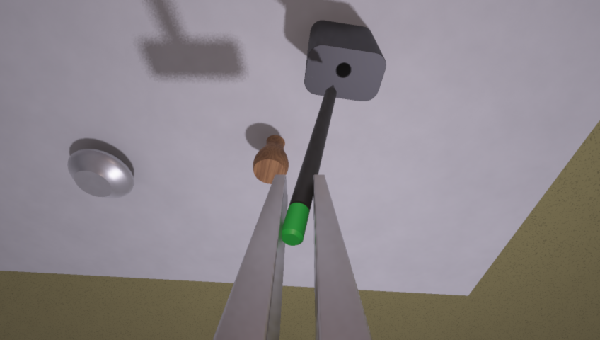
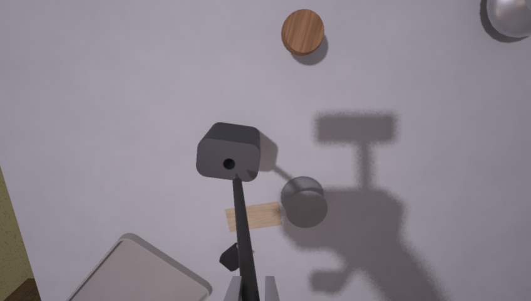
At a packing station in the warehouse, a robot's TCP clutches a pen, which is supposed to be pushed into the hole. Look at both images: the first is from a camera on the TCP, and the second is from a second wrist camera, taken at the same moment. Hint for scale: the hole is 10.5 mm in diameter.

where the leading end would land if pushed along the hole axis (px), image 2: (238, 163)
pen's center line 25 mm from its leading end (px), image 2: (237, 188)
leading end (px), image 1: (332, 85)
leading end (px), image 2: (236, 173)
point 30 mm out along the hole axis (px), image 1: (346, 86)

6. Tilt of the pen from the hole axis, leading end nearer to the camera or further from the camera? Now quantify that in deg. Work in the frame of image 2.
2° nearer

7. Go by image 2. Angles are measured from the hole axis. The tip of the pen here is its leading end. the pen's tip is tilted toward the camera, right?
yes

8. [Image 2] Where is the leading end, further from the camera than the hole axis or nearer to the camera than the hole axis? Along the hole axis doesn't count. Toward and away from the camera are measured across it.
nearer

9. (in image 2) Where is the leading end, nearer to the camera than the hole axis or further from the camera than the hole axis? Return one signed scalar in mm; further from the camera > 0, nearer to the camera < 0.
-3
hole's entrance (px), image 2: (229, 164)
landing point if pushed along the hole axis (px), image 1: (331, 71)
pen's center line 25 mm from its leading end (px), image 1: (329, 99)

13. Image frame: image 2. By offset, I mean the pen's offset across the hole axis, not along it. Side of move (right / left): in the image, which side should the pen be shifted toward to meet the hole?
Left

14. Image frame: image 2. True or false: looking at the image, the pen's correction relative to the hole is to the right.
False
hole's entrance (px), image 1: (343, 70)

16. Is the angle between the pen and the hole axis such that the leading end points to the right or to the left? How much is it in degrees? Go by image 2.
8° left

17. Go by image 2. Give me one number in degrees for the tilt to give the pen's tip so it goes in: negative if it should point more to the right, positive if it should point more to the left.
-8°

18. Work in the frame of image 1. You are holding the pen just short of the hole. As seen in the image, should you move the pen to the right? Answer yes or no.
Yes
